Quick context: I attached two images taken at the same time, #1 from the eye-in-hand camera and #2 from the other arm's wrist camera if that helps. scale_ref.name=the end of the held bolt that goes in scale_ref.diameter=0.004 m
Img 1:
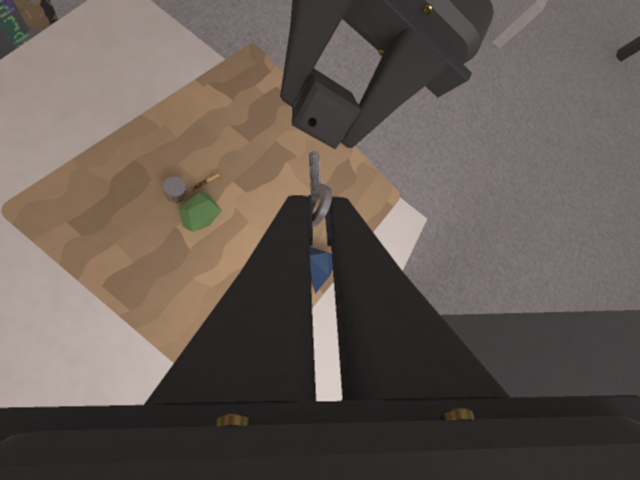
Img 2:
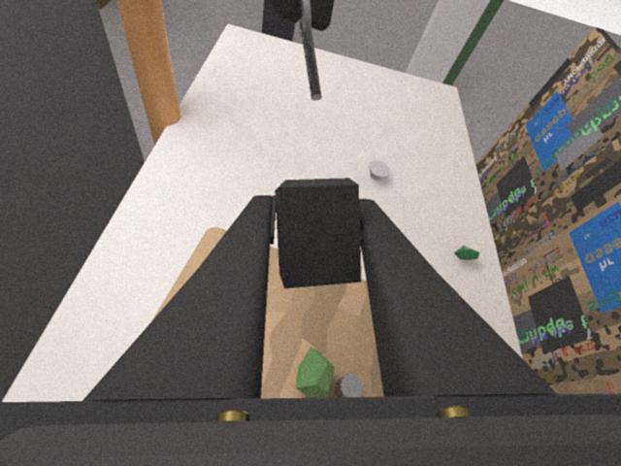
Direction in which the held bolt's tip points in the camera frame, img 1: [-0.05, -0.74, 0.67]
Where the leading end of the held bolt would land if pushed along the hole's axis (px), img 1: (310, 129)
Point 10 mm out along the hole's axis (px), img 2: (323, 151)
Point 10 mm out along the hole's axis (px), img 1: (313, 129)
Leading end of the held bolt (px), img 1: (313, 154)
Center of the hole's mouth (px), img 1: (312, 122)

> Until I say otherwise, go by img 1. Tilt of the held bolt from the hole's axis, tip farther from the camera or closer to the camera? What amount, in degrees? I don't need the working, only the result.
10° closer
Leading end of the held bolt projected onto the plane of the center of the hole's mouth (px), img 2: (320, 182)

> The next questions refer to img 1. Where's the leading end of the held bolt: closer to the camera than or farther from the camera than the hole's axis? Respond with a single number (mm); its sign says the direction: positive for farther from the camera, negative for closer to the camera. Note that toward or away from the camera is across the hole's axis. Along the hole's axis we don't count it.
+3.2
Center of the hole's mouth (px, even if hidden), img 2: (324, 181)
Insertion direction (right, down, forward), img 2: [0.04, 0.99, 0.09]
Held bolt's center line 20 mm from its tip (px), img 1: (315, 187)
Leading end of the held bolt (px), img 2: (316, 98)
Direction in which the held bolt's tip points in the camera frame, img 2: [0.15, 0.99, -0.06]
